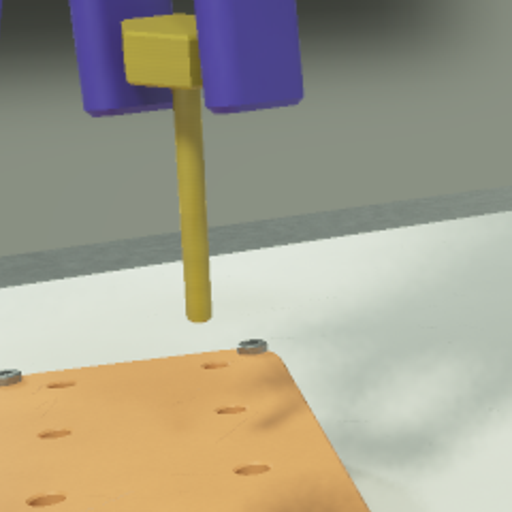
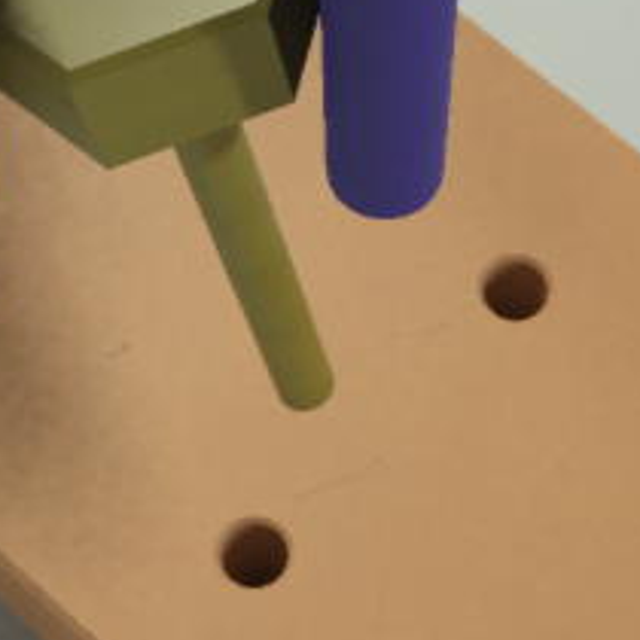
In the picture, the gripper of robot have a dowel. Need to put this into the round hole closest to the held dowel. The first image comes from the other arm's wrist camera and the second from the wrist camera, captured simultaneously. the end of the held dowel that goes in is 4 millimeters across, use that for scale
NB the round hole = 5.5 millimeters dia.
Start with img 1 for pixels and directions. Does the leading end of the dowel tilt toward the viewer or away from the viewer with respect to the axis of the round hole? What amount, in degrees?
away, 11°
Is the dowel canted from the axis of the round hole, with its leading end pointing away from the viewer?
yes
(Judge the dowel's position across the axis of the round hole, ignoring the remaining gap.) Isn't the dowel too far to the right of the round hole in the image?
No
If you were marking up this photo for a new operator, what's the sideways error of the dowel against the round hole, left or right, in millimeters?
Left, 6 mm
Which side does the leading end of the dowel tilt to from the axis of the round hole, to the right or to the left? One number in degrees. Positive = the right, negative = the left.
-3
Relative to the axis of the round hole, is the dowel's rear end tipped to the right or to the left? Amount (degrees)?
right, 3°
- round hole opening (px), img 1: [253, 468]
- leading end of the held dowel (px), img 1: [199, 319]
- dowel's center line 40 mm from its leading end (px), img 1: [184, 60]
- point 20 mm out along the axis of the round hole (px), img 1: [240, 347]
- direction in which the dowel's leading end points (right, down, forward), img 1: [-0.03, 0.91, 0.41]
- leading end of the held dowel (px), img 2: [306, 388]
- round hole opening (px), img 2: [254, 553]
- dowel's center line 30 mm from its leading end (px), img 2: [199, 113]
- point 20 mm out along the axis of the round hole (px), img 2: [238, 460]
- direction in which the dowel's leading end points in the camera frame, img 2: [0.16, 0.37, 0.91]
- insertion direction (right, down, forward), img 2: [0.00, 0.28, 0.96]
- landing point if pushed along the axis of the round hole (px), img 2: [315, 515]
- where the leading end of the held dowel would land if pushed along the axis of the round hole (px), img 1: [216, 470]
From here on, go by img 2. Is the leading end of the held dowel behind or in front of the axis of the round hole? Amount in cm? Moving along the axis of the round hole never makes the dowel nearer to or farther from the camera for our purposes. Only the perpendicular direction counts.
behind, 0.3 cm
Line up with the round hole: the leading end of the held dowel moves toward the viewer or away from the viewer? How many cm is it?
toward, 0.3 cm
